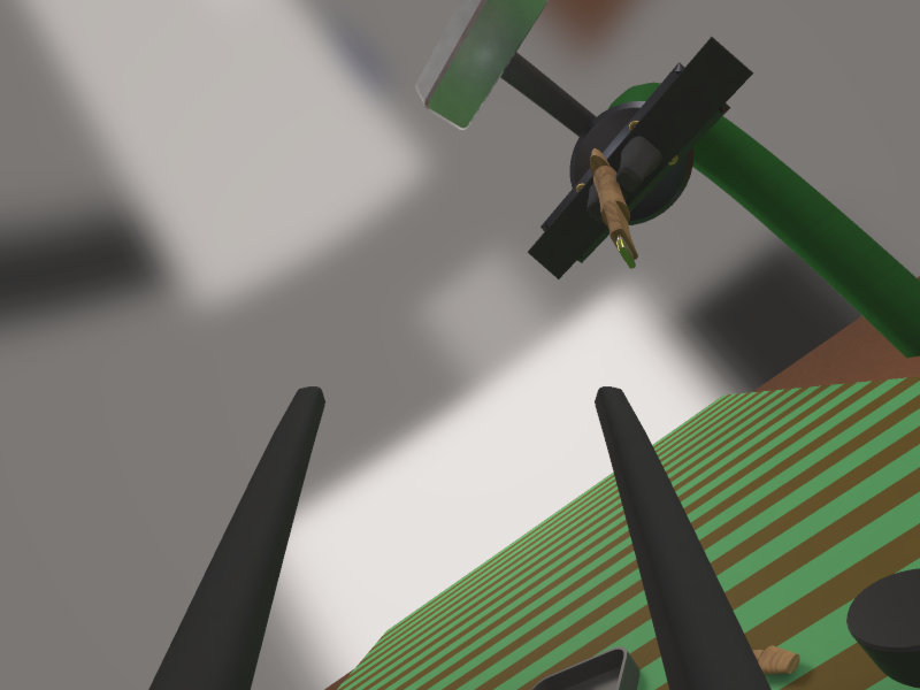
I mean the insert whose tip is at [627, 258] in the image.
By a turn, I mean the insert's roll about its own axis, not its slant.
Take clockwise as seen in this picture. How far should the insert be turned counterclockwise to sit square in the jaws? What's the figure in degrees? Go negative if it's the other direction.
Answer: 18

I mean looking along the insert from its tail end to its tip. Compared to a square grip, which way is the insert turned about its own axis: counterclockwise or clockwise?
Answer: Counterclockwise

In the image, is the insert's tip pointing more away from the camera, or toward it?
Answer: Toward

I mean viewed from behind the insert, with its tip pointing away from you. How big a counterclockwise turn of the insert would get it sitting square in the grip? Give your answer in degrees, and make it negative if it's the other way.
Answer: -18

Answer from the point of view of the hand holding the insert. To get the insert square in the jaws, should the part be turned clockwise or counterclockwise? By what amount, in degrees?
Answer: Clockwise, 18 degrees
